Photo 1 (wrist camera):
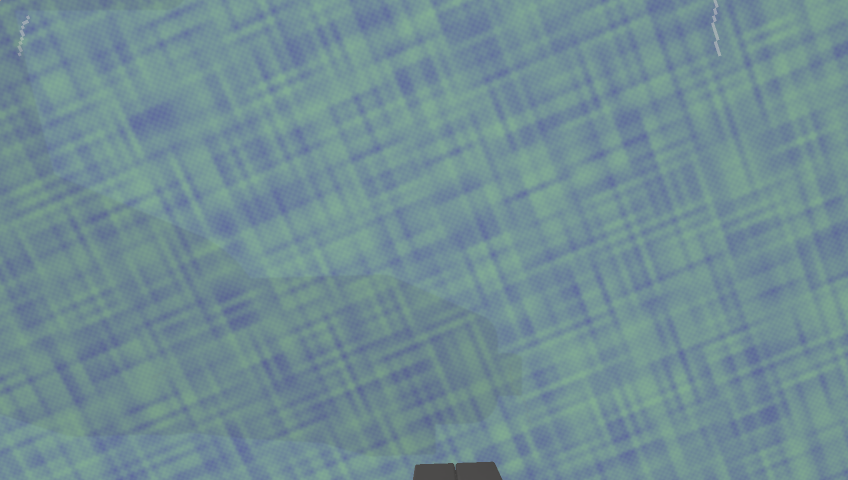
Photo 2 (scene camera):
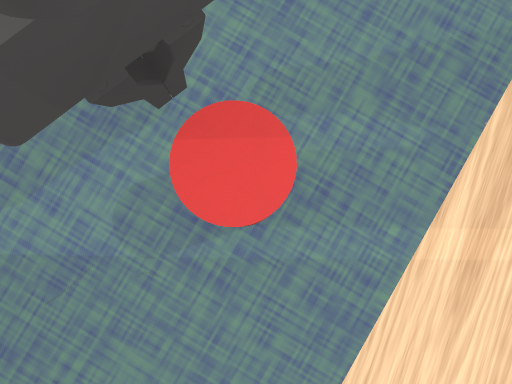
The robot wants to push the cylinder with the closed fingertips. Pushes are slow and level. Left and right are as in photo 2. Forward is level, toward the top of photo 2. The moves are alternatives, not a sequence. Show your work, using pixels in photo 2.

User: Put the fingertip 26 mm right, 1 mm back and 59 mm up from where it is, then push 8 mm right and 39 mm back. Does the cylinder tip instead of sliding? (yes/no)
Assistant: Center of mass: (239, 179)
Path: (206, 29) to (232, 152)
The push is 84 mm up, and the edge of the base is 18 mm past the center of mass.
Tipping takes table friction over about 0.2, and most tables have more.
Answer: yes

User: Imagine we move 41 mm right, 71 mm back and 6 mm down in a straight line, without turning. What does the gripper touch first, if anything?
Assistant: Path of the gripper's tip: (161, 84) to (253, 244)
Height above the table: 25 mm to 19 mm
After 27 mm, the body of the gripper hits the cylinder at (199, 119).
Answer: The cylinder

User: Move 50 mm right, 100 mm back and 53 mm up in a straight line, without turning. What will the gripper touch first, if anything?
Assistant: Path of the gripper's tip: (161, 84) to (282, 344)
Height above the table: 25 mm to 78 mm
After 33 mm, a finger hits the cylinder at (205, 111).
Answer: The cylinder
